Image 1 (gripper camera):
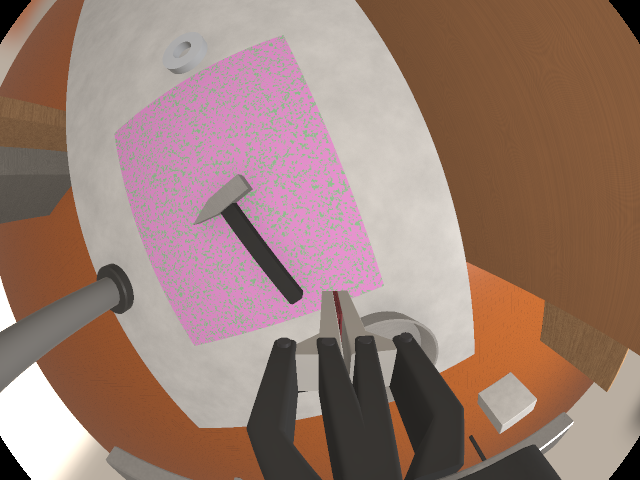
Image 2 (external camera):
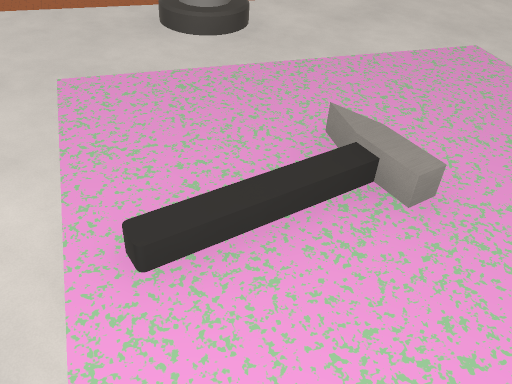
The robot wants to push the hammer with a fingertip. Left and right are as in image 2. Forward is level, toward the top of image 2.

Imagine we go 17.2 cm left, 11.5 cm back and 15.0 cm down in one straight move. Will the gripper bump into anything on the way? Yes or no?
No
